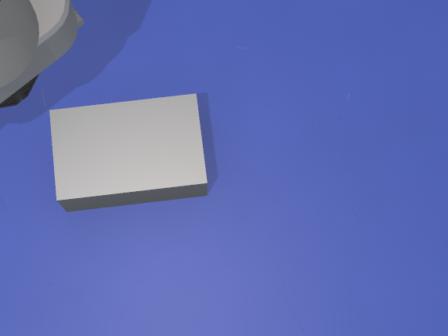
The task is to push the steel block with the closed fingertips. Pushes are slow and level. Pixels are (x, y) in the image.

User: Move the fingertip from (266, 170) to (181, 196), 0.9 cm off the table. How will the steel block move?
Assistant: It slides, and turns clockwise by about 25° (seen from above).
